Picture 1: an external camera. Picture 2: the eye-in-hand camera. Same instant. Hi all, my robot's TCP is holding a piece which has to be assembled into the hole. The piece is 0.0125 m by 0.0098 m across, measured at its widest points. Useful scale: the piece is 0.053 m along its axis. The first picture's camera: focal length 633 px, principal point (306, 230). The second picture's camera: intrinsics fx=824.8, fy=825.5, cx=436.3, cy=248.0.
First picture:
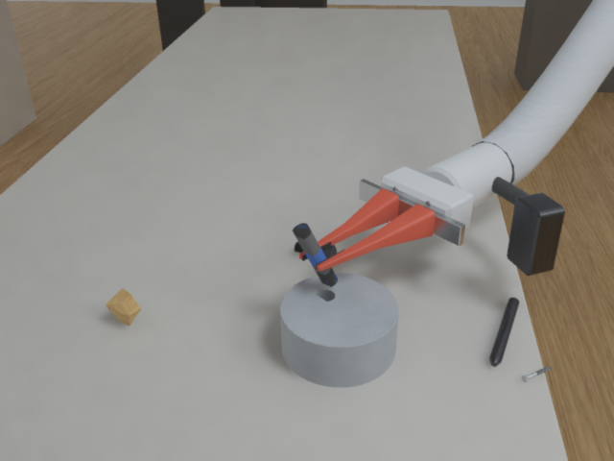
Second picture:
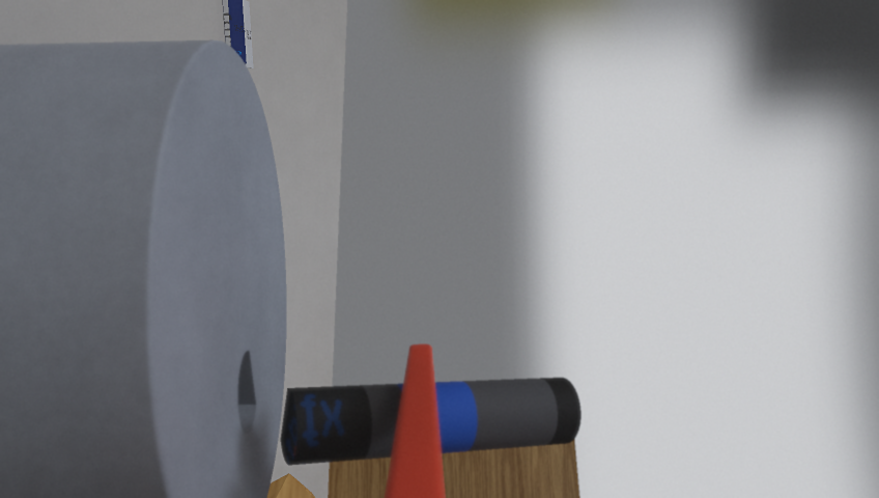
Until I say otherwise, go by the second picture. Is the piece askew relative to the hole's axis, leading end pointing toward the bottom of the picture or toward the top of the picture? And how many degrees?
2° down
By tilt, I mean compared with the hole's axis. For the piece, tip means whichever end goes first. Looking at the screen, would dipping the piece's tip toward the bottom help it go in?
No
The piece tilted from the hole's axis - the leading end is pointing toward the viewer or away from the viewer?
Toward
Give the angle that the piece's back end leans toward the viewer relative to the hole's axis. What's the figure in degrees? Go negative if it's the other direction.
-24
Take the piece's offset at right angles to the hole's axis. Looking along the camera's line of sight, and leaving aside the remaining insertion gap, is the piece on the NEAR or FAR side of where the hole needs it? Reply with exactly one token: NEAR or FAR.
NEAR
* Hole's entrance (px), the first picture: (325, 295)
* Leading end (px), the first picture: (329, 281)
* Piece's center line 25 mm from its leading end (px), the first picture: (316, 257)
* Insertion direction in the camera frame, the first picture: [0.02, 0.85, 0.52]
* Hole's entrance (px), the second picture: (247, 391)
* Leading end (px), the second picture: (288, 426)
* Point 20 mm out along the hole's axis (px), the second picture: (363, 389)
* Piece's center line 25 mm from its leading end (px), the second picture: (426, 418)
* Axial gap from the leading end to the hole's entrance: 7.8 mm
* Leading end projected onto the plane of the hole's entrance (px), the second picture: (241, 427)
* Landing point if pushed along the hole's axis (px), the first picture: (329, 290)
